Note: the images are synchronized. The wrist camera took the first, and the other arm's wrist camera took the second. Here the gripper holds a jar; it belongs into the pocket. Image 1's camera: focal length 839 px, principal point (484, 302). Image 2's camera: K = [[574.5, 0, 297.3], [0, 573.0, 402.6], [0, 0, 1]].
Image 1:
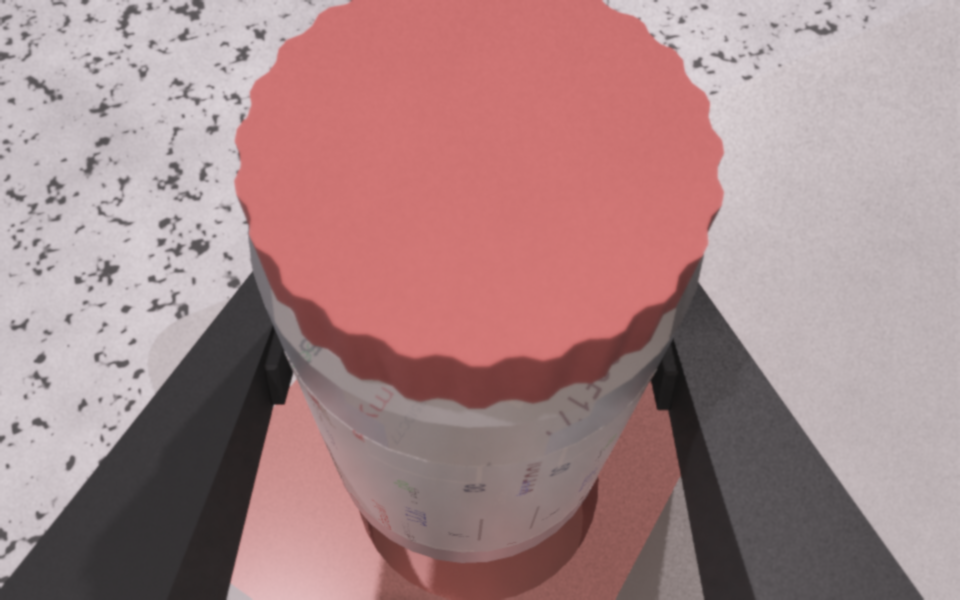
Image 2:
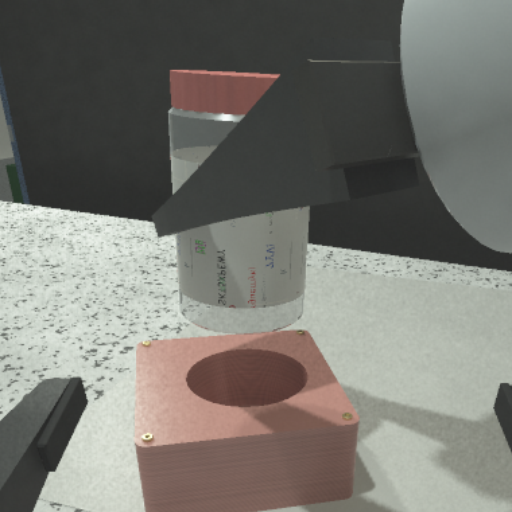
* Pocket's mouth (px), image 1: (477, 475)
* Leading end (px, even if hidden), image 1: (468, 426)
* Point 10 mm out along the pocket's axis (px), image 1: (477, 462)
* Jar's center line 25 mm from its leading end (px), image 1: (470, 382)
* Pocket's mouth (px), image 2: (247, 375)
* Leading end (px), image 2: (242, 311)
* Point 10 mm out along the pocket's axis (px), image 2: (246, 357)
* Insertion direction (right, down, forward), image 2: [-0.02, 0.85, 0.52]
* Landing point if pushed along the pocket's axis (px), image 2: (244, 376)
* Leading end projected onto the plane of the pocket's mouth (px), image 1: (469, 474)
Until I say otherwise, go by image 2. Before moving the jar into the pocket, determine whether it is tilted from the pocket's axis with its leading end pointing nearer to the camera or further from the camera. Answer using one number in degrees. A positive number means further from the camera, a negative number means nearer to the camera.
0
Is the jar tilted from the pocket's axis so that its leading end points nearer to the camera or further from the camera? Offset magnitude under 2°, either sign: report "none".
none
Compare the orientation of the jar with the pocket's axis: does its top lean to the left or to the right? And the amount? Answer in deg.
2° right
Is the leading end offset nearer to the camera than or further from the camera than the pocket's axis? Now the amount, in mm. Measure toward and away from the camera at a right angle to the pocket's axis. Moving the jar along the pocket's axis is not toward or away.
1.2 mm nearer
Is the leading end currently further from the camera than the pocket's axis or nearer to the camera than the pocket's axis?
Nearer
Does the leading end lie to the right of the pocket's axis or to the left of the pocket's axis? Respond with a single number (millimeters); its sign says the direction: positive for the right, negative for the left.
-1.5
